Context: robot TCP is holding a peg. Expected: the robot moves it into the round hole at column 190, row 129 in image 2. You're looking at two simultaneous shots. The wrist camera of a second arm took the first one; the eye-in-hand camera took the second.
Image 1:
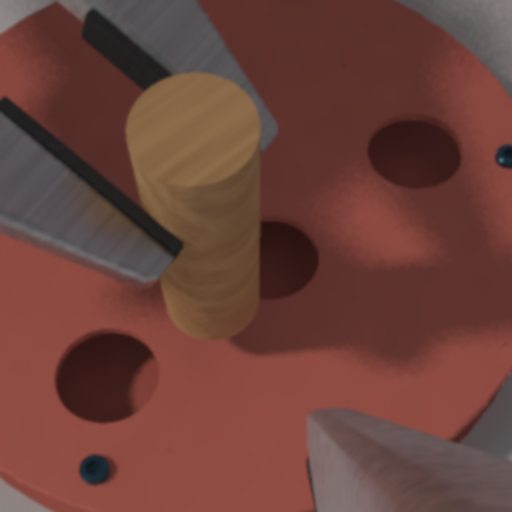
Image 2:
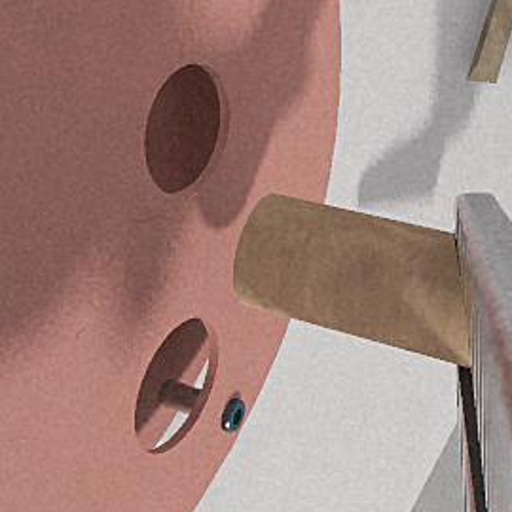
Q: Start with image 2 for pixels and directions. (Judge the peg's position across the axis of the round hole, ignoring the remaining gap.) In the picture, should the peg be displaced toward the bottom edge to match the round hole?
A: No
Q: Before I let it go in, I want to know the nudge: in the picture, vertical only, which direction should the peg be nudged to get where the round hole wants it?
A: Up
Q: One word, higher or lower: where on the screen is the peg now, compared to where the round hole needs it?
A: lower
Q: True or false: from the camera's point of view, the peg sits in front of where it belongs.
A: False
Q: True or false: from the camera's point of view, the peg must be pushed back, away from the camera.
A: False
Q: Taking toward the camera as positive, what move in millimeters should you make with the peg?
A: 11.6 mm
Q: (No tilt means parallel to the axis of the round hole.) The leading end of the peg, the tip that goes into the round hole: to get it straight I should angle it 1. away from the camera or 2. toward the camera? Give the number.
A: 1
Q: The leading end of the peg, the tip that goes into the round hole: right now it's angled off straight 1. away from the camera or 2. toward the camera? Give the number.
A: 2
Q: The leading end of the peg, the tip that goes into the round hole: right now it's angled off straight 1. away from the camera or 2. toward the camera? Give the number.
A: 2
